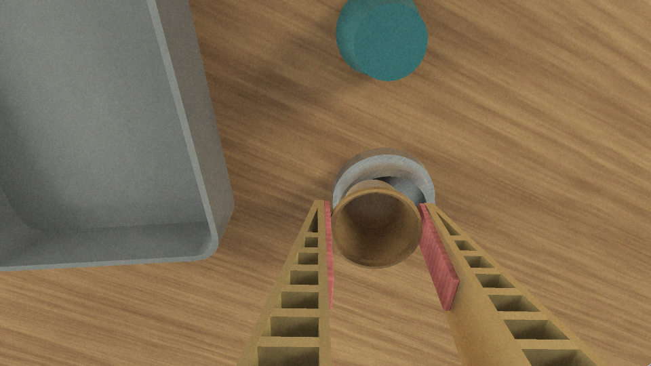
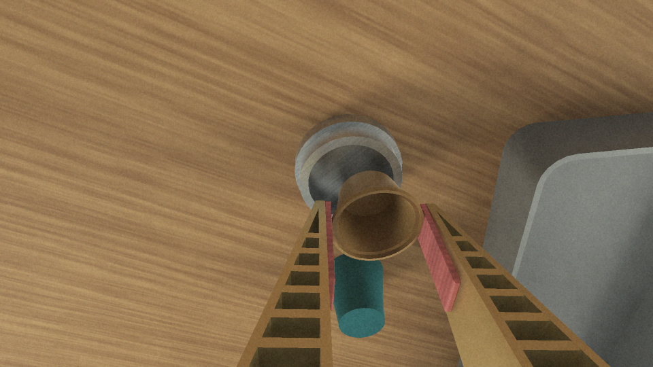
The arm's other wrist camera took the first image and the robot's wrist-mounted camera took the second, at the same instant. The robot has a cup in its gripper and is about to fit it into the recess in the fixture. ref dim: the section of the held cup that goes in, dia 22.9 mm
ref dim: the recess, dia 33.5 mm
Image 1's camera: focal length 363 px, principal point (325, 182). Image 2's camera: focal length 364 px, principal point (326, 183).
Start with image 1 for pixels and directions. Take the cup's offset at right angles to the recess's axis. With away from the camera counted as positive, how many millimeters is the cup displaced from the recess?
-5.9 mm
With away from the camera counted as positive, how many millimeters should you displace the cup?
5.9 mm
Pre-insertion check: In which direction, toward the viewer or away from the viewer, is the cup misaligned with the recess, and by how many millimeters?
Toward the viewer, 5.9 mm
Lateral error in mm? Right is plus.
-5.1 mm
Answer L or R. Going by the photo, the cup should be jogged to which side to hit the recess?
R
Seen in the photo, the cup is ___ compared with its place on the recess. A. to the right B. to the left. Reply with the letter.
B
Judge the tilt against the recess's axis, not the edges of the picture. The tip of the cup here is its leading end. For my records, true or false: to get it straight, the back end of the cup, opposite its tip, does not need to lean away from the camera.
False
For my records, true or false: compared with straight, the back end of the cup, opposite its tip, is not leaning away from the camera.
True
